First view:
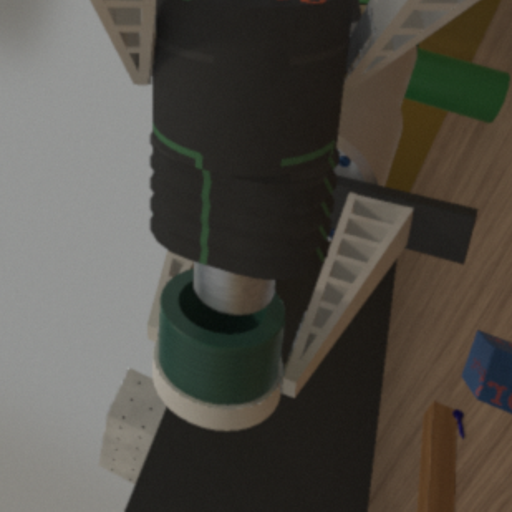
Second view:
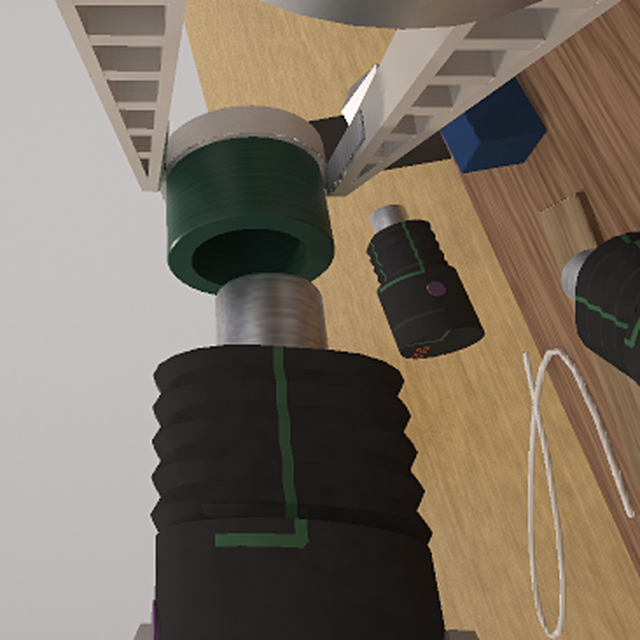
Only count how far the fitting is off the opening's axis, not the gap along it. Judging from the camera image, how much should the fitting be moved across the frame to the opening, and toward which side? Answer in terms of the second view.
3 mm toward the left

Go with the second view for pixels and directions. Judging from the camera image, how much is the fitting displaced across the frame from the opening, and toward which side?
3 mm toward the right

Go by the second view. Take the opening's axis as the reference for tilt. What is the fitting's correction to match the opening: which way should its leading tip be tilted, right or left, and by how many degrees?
Left, 2 degrees

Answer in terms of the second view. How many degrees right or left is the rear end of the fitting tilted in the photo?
2° left.

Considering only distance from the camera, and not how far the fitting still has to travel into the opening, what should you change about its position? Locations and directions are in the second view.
Move it closer to the camera
